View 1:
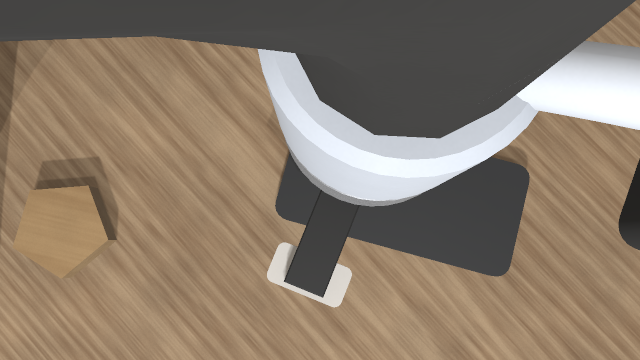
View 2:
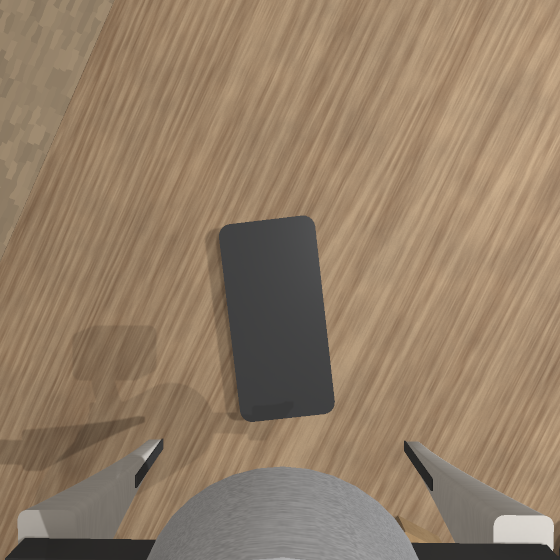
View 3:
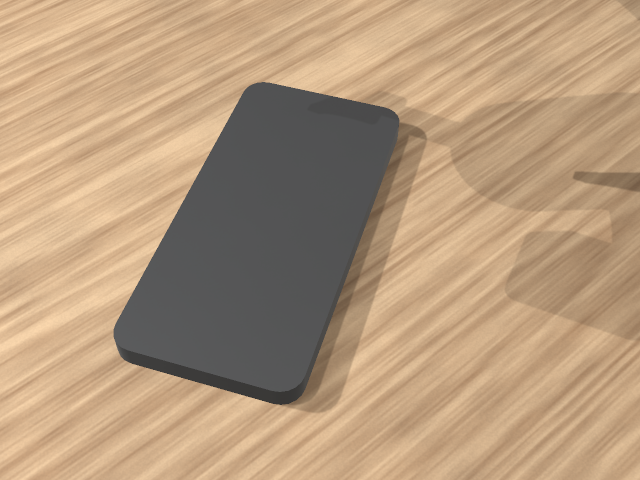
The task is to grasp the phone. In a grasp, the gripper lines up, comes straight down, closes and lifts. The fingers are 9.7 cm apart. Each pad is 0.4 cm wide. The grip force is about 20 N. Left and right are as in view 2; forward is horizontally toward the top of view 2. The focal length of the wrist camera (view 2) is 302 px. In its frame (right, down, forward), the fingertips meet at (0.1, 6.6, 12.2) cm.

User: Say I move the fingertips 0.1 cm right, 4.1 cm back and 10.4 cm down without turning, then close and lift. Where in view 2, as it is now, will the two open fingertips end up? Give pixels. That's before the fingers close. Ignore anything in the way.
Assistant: (220, 418) and (349, 419)

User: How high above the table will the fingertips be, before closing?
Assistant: 0.6 cm

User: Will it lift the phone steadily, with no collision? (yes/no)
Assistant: no

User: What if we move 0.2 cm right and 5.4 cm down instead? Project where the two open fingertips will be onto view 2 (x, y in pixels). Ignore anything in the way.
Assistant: (203, 390) and (369, 391)

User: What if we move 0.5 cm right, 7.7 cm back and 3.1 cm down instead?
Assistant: (199, 557) and (388, 559)

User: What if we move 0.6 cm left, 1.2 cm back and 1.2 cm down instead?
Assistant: (161, 453) and (378, 455)

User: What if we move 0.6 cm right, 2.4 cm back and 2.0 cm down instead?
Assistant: (193, 468) and (398, 470)
